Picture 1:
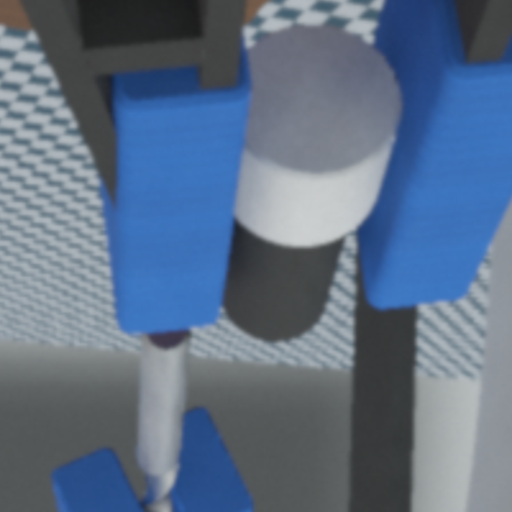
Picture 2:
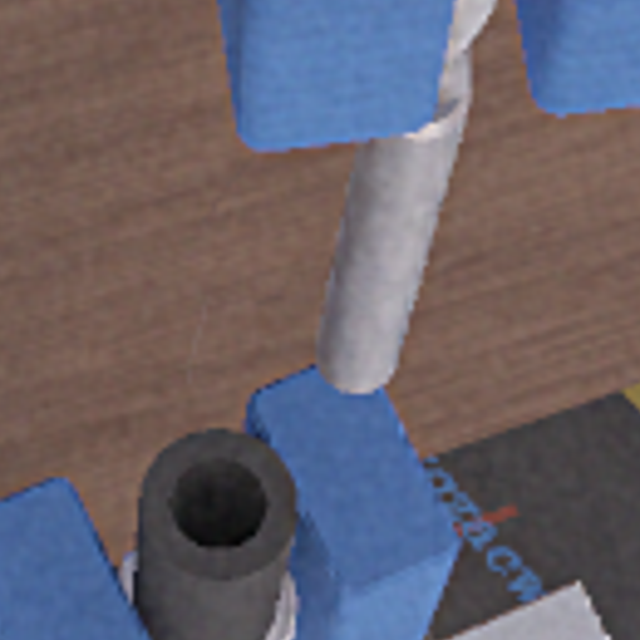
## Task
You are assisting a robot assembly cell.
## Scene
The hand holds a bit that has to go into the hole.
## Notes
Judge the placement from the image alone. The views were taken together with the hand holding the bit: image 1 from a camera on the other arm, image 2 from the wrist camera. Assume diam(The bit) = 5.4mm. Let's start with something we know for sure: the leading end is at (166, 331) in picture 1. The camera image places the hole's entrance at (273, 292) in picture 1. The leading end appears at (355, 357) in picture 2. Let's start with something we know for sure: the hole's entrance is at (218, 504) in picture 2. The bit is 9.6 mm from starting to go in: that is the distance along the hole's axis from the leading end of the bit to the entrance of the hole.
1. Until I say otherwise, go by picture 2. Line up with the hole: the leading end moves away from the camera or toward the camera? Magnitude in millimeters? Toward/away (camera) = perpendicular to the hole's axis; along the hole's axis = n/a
toward, 7.7 mm
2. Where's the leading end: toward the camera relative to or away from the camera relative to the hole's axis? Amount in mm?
away, 7.7 mm
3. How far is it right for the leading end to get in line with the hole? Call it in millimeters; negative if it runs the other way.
-6.9
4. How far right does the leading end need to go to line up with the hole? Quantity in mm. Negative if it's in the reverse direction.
-6.9
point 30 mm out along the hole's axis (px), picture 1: (246, 423)
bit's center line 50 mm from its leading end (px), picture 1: (154, 507)
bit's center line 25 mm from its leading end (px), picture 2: (403, 160)
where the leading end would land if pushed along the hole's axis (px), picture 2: (340, 418)
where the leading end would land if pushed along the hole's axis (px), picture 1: (169, 283)
